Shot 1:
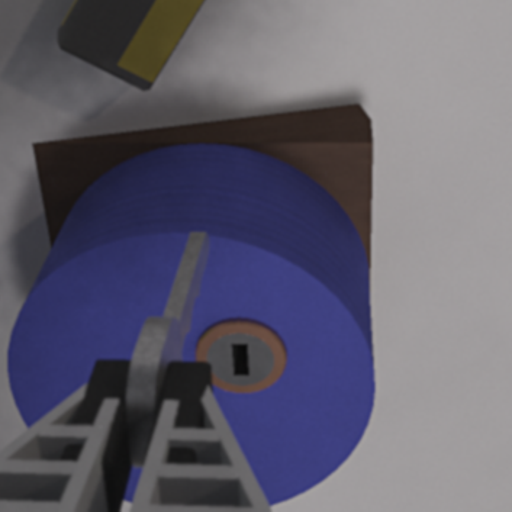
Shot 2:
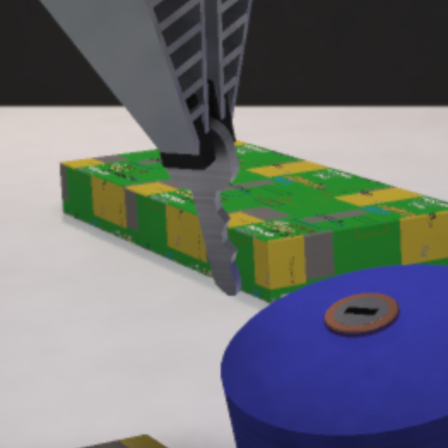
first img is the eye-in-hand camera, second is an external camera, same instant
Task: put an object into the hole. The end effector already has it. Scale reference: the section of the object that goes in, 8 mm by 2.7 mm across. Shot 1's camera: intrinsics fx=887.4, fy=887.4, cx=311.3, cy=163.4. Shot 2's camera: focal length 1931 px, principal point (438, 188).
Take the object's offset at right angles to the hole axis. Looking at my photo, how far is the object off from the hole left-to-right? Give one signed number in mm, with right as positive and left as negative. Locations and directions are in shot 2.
-30.4 mm
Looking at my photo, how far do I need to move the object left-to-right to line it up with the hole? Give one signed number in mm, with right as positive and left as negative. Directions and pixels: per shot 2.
+30.4 mm
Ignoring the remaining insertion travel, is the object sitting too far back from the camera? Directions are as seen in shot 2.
Yes.
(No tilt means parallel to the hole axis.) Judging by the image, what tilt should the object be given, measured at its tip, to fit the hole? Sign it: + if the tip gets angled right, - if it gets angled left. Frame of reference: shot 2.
-2°
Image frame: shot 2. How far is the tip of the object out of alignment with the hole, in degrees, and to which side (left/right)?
2 degrees, right
